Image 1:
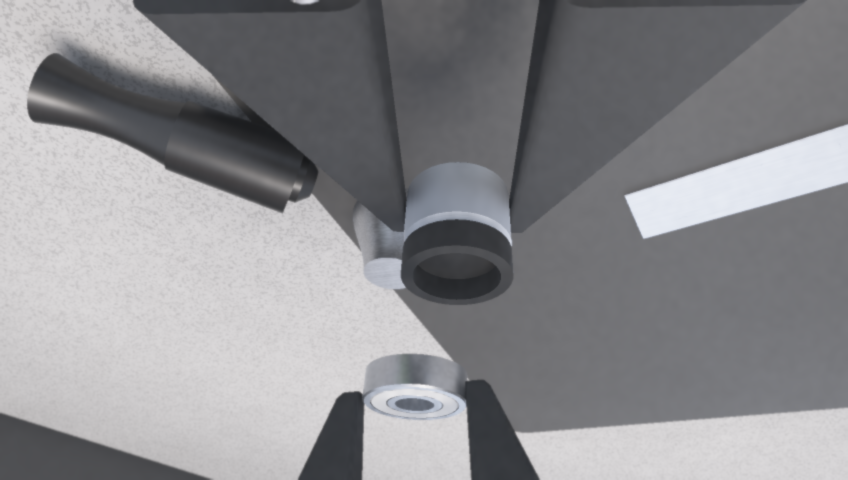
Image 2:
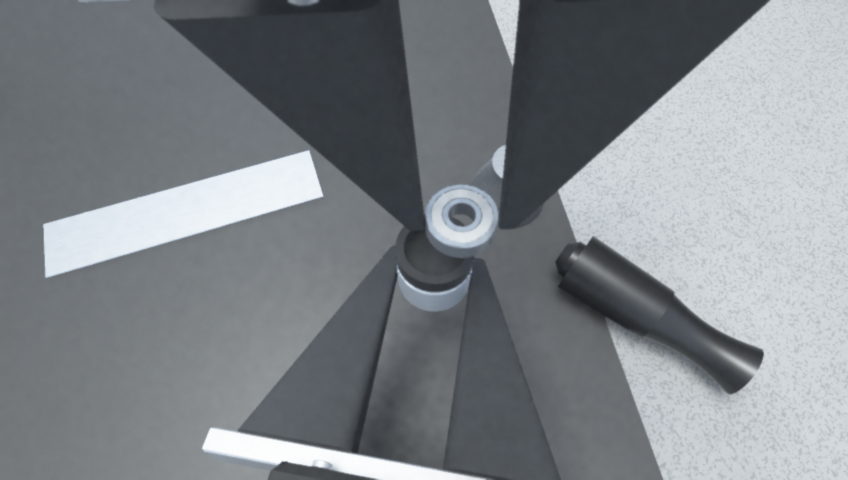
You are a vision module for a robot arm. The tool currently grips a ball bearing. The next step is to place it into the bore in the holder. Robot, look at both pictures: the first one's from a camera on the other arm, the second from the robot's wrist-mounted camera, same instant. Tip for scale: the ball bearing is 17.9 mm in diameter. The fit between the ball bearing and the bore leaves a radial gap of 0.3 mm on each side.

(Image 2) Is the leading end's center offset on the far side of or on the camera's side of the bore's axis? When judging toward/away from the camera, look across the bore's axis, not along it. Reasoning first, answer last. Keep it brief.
Image 2: leading end at x=460, y=225, bore at x=435, y=247
Image 1: leading end at x=416, y=374, bore at x=456, y=278
Let g be the gap along the axis, d the offset away from image 2's camera, and s the offset to the right in image 2
s ≈ 6.4 mm
In image 2 it looks 5.6 mm out along the axis: 0.47 g + 0.88 d - 0.04 s = 5.6
In image 1 it looks 17.0 mm out along the axis: 0.85 g + 0.52 d + 0.04 s = 17.0
Solving: g = 23.2 mm, d = -5.7 mm
Final answer: camera's side
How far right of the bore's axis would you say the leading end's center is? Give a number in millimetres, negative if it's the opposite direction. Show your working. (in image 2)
Leading end at x=460, y=225, bore at x=435, y=247
Gap along the axis ≈ 23.0 mm
Pushed straight in, it lands at x=455, y=265
Its miss has a component of 22.0 px right
Scale that way ≈ 3.43 px/mm
Offset = 22.0 / 3.43 = 6.4 mm
Final answer: 6.4
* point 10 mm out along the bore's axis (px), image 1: x=456, y=321
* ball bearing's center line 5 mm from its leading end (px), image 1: x=414, y=402
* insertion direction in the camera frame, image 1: [0.04, -0.81, 0.58]
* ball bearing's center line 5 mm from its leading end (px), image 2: x=461, y=215
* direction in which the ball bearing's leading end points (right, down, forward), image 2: [0.00, 0.48, 0.88]
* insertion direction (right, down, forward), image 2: [0.00, 0.48, 0.88]
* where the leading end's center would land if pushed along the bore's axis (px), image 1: x=422, y=264
